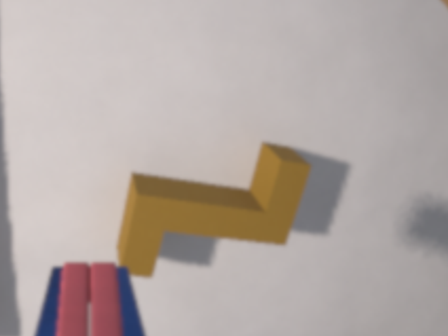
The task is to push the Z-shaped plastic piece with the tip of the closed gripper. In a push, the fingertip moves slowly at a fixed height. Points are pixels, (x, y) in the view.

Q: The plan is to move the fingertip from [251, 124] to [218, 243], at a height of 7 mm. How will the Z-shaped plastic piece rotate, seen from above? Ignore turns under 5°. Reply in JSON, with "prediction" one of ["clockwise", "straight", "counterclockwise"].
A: {"prediction": "clockwise"}
